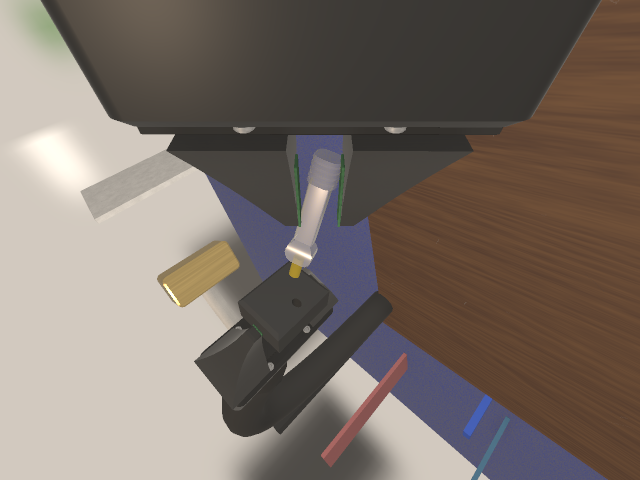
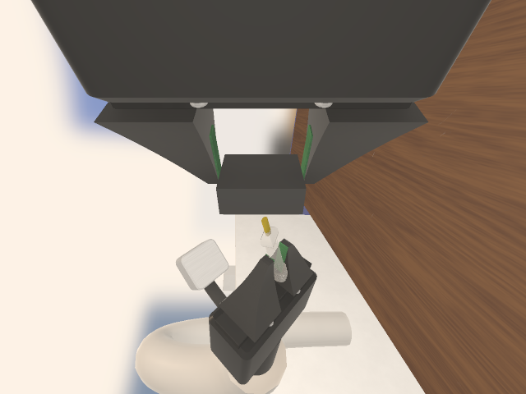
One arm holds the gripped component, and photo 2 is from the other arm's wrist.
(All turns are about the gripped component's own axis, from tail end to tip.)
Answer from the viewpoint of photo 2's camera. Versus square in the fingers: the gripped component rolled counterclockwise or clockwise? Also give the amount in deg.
20.3 deg counterclockwise

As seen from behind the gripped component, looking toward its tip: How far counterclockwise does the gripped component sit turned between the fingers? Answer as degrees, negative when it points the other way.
-20.3
